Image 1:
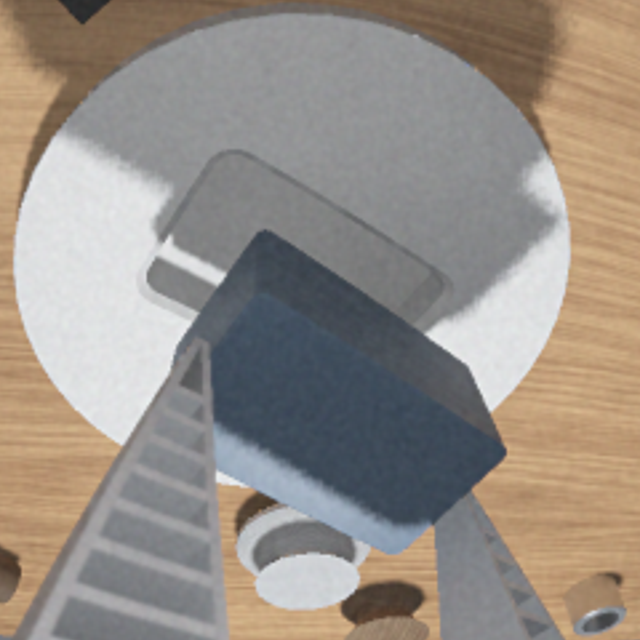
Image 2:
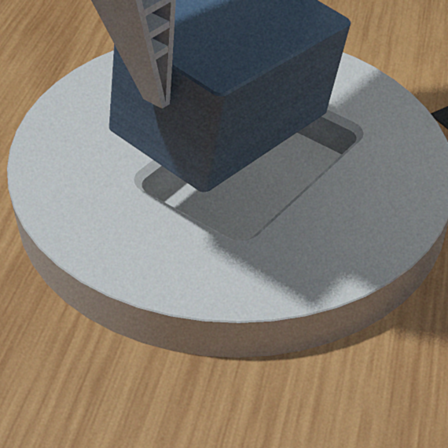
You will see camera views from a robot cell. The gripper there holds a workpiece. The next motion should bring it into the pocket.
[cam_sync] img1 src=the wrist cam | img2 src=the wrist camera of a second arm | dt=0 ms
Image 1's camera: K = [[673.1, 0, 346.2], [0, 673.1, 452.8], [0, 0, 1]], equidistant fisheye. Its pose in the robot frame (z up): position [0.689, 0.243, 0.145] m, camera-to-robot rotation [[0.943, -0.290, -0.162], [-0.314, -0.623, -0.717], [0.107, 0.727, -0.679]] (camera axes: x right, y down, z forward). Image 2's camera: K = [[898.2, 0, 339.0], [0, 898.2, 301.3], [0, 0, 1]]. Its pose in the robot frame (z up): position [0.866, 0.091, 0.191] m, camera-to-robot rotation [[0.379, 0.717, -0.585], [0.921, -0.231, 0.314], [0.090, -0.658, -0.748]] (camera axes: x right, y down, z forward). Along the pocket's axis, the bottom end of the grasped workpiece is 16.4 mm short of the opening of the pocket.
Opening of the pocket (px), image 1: (298, 285)
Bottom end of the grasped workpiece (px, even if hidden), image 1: (326, 358)
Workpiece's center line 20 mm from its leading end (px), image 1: (333, 411)
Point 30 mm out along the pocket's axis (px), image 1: (306, 368)
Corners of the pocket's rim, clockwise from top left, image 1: (226, 150), (453, 289), (353, 393), (138, 288)
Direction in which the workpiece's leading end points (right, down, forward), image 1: [-0.09, -0.62, 0.78]
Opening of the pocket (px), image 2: (253, 154)
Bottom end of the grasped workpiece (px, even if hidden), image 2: (223, 120)
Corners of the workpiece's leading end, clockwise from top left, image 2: (107, 129), (240, 58), (326, 112), (203, 194)
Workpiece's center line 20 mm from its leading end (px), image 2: (234, 60)
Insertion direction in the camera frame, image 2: [-0.09, 0.66, 0.75]
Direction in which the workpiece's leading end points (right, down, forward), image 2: [-0.23, 0.66, 0.71]
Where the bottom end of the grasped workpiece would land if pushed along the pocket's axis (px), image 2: (223, 164)
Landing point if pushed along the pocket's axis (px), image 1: (320, 315)
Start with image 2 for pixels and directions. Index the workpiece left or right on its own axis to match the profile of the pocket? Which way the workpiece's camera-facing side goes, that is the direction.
Right
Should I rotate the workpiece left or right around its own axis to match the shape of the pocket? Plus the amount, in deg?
1.8 degrees right
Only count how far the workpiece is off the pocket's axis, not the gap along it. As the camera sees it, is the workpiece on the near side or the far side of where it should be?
the near side
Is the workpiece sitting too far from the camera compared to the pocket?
No
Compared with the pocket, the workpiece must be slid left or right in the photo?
Right
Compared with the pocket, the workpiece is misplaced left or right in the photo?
Left
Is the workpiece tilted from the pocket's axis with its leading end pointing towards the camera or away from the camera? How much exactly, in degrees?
0.8 degrees towards
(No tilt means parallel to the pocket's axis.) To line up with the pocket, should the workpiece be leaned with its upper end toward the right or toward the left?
Its upper end should be leaned toward the left.
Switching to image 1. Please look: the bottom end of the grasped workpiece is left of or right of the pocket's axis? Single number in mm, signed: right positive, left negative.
4
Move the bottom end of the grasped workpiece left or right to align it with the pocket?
Left
